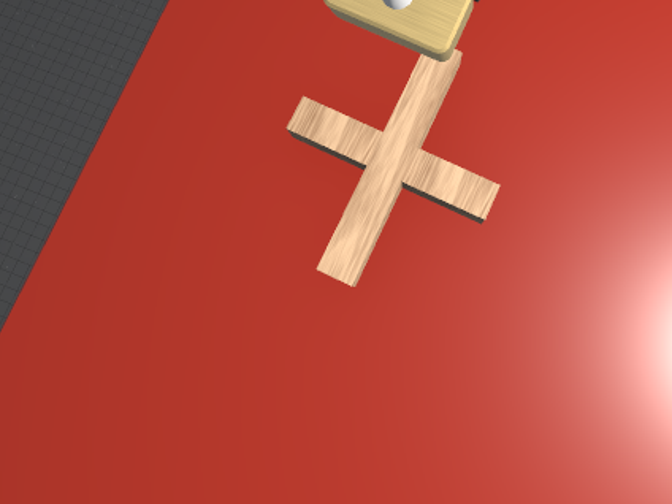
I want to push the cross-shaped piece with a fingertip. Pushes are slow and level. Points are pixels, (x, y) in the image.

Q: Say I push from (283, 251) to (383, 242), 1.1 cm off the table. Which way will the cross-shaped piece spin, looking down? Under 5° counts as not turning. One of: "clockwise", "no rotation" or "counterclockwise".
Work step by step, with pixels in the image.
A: In the image, it goes mostly right.
The center of mass is at (392, 160).
The push's line passes below the center of mass.
Pushing right, below the center of mass, turns it counterclockwise.
Answer: counterclockwise
